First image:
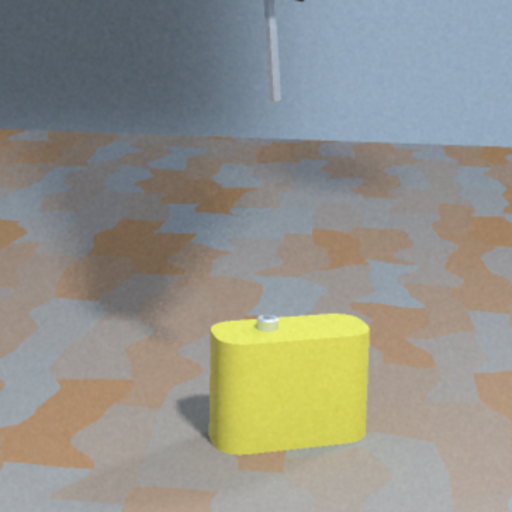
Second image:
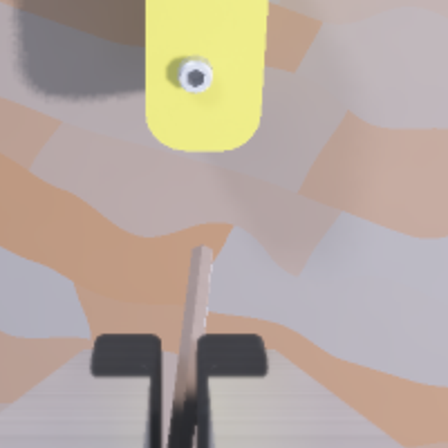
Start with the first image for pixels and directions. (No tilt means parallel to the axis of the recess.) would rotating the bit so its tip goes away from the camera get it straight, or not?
yes
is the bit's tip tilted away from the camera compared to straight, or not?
no
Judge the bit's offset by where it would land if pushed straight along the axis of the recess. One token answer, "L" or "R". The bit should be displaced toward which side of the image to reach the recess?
L
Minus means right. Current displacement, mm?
-0.7 mm
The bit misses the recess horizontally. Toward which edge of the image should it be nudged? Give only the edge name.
left
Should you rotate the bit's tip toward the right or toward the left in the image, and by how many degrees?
Toward the left, 4.7°
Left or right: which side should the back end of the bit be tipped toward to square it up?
Right
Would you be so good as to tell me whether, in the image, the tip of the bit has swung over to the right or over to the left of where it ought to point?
It has swung 4.7° over to the right.
